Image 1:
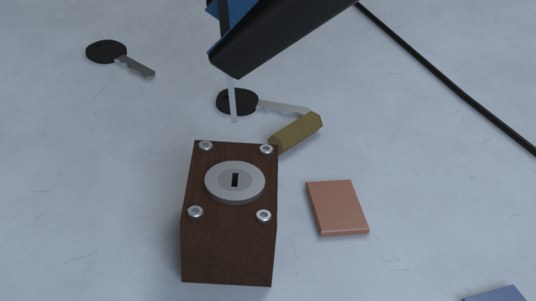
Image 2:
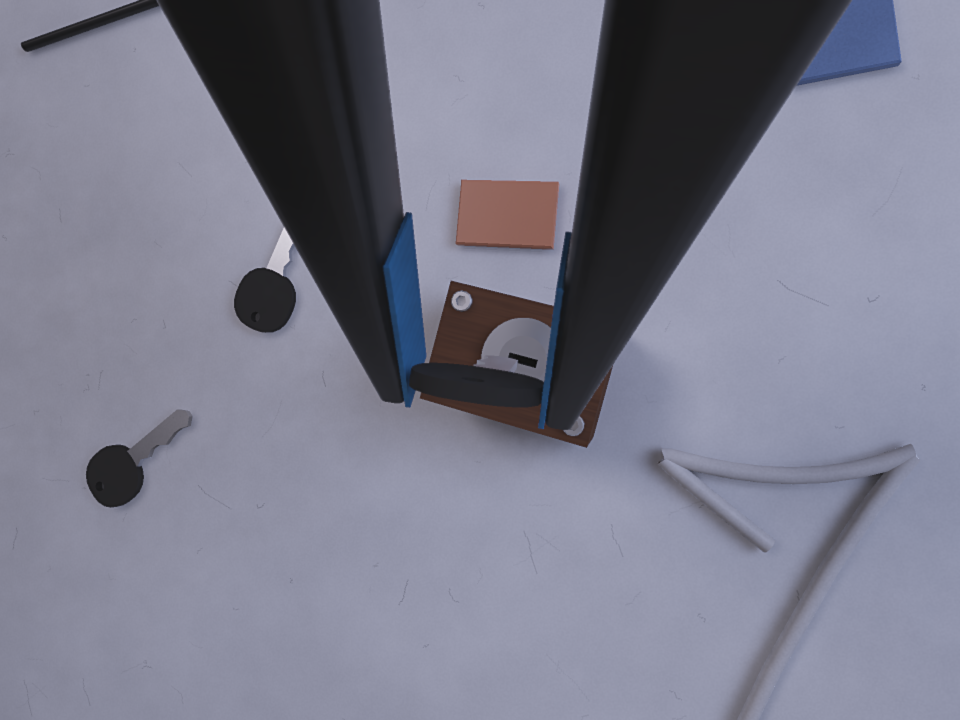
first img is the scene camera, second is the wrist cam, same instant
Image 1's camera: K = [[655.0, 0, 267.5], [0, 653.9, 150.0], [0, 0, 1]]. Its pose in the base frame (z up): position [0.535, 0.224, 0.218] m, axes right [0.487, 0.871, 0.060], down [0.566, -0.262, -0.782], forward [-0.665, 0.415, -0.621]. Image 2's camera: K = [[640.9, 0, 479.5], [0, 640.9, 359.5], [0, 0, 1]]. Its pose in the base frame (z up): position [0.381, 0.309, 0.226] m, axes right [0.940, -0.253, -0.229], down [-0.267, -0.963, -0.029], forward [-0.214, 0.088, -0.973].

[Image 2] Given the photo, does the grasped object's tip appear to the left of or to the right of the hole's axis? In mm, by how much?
left, 0.3 mm
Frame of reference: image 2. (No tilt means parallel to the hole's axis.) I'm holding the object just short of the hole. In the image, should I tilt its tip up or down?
Down
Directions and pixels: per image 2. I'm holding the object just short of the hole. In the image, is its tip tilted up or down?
Up
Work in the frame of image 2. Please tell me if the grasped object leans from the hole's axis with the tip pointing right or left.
left
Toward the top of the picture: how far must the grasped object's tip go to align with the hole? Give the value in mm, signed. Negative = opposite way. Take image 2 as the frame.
1.0
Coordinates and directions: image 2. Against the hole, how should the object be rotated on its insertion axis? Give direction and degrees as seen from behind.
Clockwise 6°
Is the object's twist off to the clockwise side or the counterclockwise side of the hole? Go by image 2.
counterclockwise
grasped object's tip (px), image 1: (234, 120)
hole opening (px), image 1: (234, 179)
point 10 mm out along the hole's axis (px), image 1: (235, 161)
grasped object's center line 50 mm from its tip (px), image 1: (223, 11)
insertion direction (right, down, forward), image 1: [-0.06, 0.78, 0.62]
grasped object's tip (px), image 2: (501, 360)
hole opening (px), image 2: (522, 360)
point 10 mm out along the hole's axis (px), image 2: (516, 359)
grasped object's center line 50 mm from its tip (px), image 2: (472, 387)
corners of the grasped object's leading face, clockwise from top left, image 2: (496, 355), (506, 357), (505, 365), (495, 364)
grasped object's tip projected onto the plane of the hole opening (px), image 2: (521, 363)
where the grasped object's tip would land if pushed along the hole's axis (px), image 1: (232, 179)
